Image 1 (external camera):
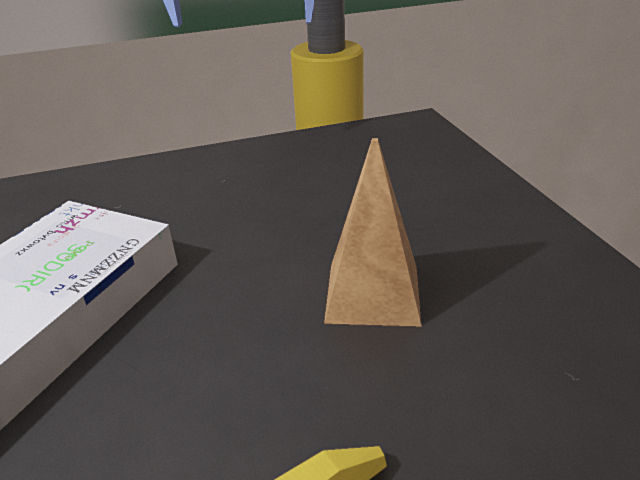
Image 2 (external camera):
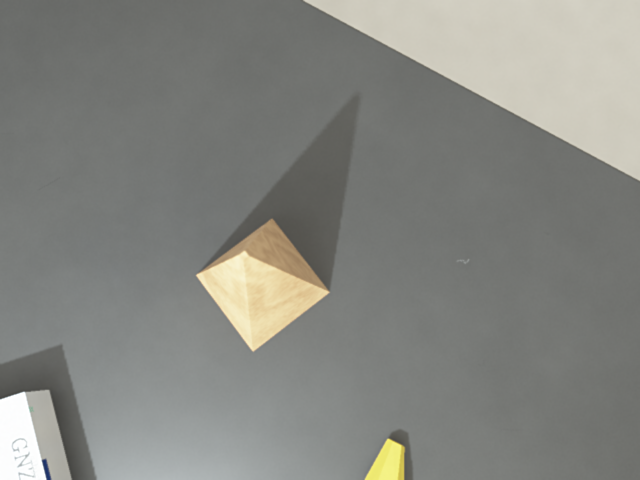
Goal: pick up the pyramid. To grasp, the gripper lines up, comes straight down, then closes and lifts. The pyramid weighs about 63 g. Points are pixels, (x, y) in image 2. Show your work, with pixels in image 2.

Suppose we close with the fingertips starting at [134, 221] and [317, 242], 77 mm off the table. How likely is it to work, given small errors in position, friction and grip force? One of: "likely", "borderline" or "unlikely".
Way in: clear.
The fingers overlap it by 4 mm from their tips.
They only catch its edge, so the first finger pushes it aside.
Answer: unlikely
